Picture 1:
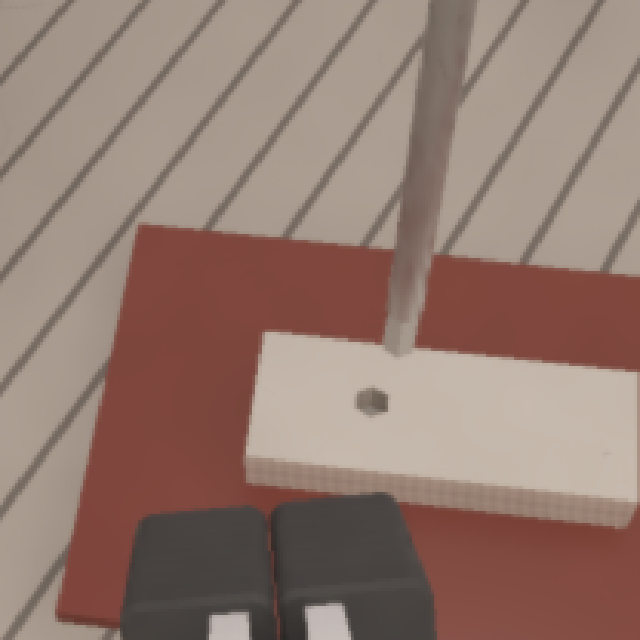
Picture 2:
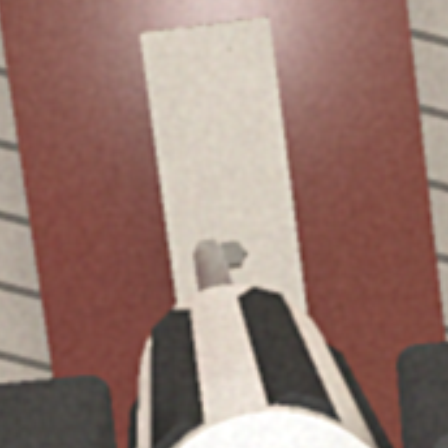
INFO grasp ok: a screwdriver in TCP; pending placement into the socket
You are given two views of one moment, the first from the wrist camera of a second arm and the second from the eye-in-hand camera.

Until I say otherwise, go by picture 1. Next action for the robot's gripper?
Swing the screwdriver's rear end 2° away from the camera, pivoting on its tip. Move the screwdriver 2.6 mm left and 3.6 mm towards the camera. Then push it straight in.
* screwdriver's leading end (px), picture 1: (398, 344)
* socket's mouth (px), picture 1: (371, 401)
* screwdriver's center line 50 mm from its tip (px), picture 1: (434, 120)
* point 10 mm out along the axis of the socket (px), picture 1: (376, 365)
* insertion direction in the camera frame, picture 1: [0.00, 0.53, 0.85]
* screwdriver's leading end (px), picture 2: (207, 252)
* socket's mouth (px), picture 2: (231, 255)
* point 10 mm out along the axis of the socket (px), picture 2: (231, 265)
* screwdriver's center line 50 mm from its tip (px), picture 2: (221, 312)
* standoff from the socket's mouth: 10.6 mm
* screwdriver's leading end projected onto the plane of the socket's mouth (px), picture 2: (208, 242)
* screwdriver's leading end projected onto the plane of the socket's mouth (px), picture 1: (392, 383)
